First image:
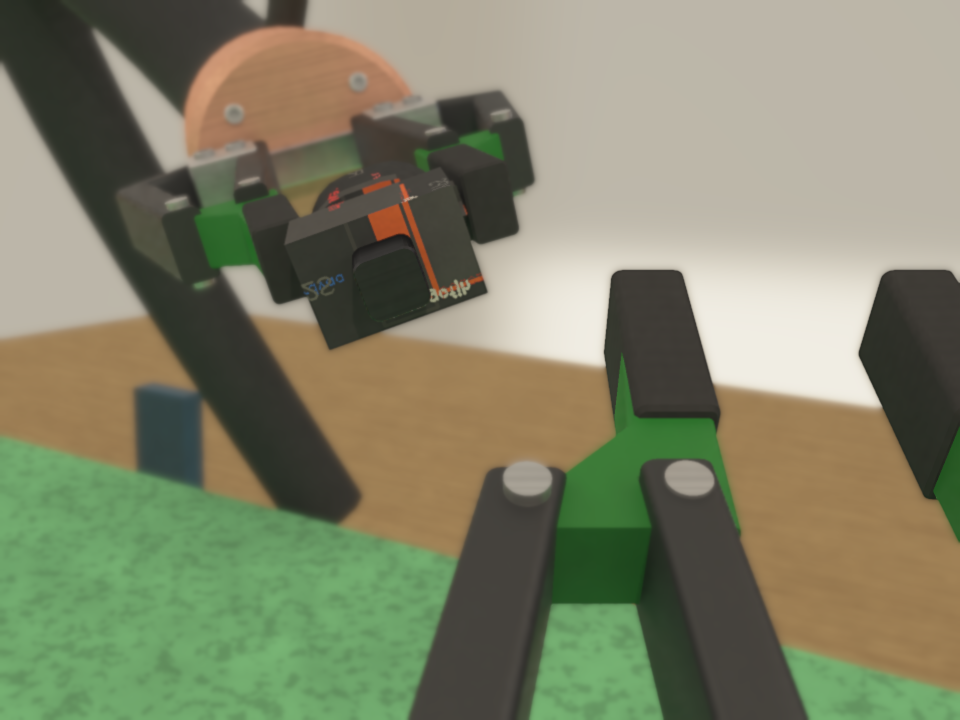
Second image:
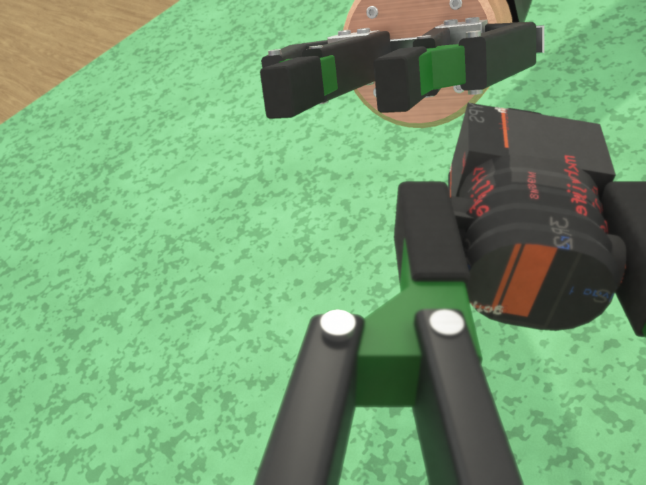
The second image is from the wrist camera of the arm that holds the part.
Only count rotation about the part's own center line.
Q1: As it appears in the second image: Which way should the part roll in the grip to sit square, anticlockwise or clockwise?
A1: Anticlockwise

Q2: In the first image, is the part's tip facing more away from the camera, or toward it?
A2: Toward
